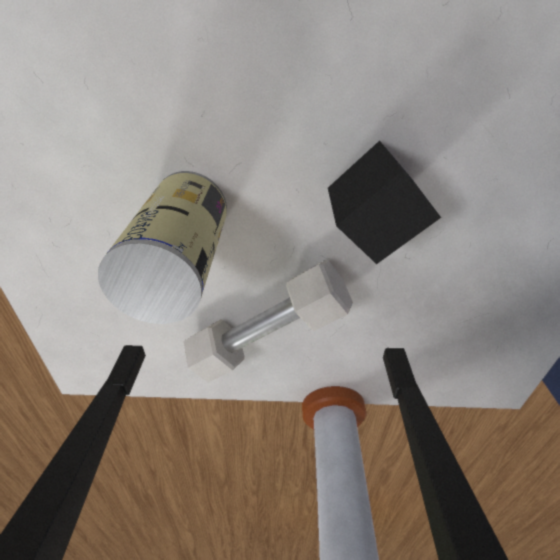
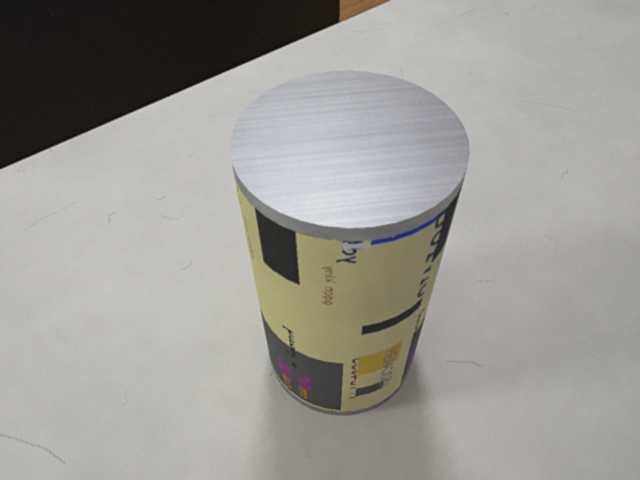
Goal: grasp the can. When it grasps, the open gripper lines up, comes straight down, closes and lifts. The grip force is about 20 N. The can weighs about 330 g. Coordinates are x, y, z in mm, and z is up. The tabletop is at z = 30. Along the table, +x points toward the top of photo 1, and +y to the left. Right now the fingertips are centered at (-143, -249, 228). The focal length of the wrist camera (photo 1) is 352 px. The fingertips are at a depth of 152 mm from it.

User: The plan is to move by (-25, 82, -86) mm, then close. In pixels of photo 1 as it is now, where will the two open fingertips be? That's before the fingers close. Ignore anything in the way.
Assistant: (74, 276) and (226, 277)

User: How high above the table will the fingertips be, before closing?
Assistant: 112 mm

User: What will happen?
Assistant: It's held firmly, and lifts cleanly.

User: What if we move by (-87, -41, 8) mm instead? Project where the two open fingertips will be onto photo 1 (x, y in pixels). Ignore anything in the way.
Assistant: (248, 466) and (432, 469)

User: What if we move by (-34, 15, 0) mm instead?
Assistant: (130, 396) and (340, 399)

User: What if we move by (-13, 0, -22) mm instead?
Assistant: (165, 333) and (369, 335)

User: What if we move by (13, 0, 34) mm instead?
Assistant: (103, 400) and (412, 404)
